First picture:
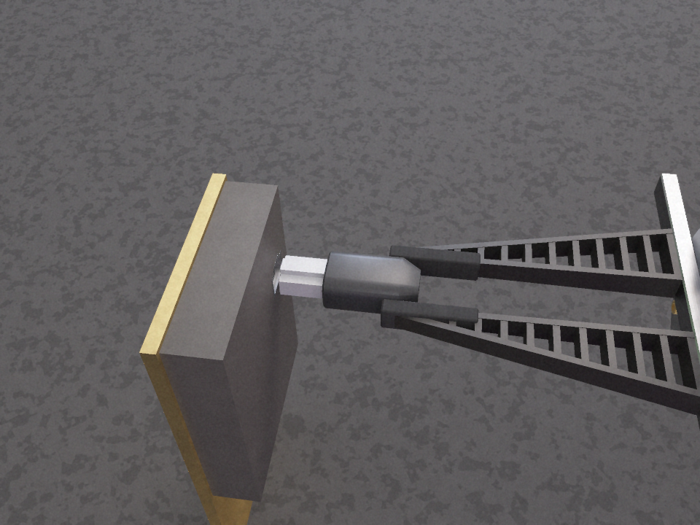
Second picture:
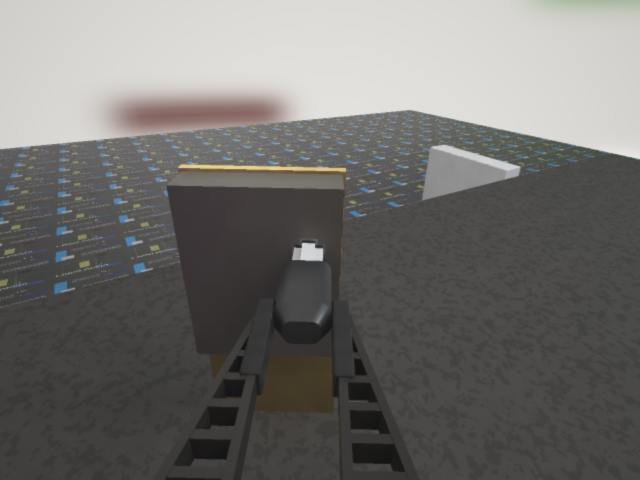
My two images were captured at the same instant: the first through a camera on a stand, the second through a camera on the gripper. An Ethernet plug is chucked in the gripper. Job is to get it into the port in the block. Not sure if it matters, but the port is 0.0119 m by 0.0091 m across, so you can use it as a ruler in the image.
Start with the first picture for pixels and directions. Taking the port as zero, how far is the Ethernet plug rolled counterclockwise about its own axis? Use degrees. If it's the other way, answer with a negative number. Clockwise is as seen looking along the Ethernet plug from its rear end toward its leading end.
0
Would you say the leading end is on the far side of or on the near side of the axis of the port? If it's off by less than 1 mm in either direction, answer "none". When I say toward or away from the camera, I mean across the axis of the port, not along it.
none
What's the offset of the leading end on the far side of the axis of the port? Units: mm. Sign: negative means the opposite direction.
0
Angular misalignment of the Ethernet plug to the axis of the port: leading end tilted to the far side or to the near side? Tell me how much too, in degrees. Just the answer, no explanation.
0°
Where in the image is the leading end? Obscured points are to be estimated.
x=282, y=274
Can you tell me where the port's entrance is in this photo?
x=277, y=274
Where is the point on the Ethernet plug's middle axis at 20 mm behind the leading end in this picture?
x=341, y=280
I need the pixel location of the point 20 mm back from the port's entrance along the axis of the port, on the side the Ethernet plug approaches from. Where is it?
x=336, y=280
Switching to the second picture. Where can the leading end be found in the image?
x=308, y=254
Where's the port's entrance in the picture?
x=308, y=252
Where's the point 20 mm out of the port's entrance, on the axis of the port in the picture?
x=306, y=280
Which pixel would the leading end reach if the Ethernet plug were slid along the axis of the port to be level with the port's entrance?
x=308, y=252
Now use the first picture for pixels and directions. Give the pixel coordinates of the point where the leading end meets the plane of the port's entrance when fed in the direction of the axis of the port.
x=277, y=274
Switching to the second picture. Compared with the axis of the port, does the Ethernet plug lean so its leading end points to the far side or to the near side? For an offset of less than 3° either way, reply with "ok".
ok
